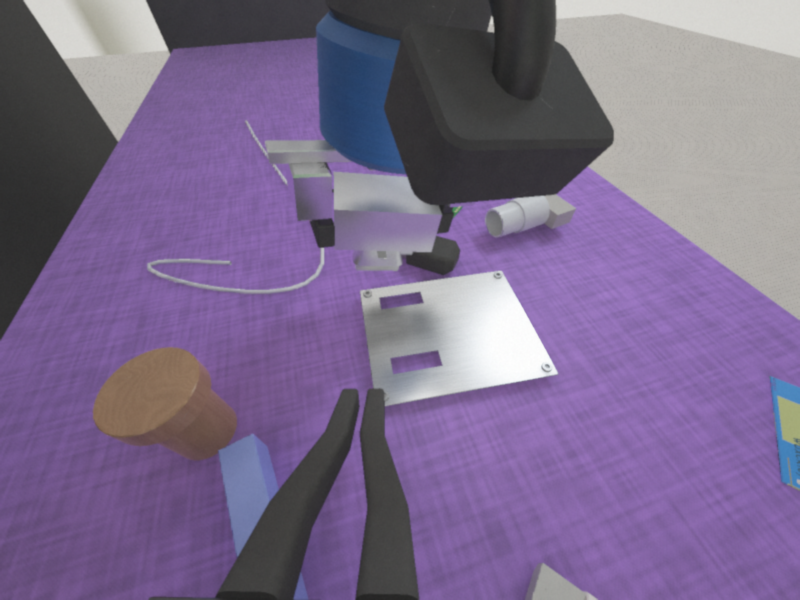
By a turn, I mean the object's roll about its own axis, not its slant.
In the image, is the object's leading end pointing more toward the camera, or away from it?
away
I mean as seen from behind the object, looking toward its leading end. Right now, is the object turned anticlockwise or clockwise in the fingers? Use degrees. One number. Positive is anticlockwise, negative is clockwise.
-13.2
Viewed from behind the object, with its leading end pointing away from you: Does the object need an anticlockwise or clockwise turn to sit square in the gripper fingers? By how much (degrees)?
13.2° anticlockwise
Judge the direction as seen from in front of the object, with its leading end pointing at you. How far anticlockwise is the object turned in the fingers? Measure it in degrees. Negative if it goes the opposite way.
13.2
